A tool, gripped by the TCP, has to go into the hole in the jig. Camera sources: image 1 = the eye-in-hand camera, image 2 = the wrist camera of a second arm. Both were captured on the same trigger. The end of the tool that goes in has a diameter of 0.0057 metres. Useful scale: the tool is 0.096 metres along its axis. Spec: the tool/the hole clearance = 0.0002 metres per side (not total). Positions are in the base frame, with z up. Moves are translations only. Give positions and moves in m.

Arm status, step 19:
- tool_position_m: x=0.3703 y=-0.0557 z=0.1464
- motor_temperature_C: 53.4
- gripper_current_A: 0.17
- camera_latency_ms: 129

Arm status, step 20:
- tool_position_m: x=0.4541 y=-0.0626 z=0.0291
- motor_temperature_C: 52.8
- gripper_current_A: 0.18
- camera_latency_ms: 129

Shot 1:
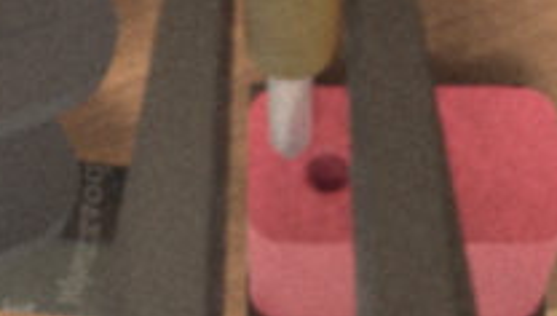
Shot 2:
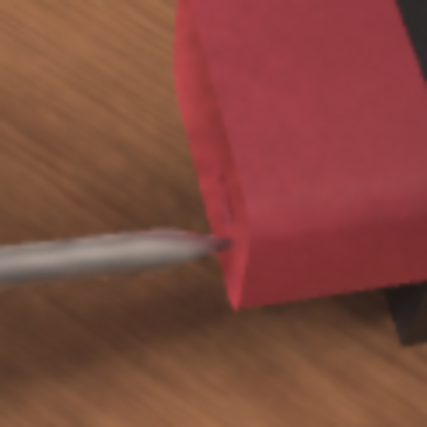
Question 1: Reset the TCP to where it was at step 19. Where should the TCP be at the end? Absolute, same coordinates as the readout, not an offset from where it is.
x=0.3703 y=-0.0557 z=0.1464
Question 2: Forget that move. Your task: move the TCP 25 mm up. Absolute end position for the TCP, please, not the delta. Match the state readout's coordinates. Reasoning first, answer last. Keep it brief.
Now at x=0.4541 y=-0.0626 z=0.0291
Move by x=0.0000 y=0.0000 z=0.0250
x: 0.4541 + 0.0000 = 0.4541
y: -0.0626 + 0.0000 = -0.0626
z: 0.0291 + 0.0250 = 0.0541
=> x=0.4541 y=-0.0626 z=0.0541
